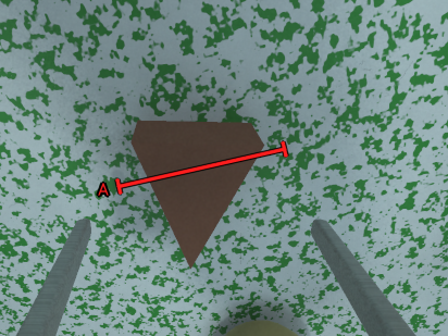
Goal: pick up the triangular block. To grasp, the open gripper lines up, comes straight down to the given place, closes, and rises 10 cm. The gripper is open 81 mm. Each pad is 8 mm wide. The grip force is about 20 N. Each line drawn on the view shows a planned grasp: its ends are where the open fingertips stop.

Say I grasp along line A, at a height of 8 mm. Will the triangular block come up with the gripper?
Yes
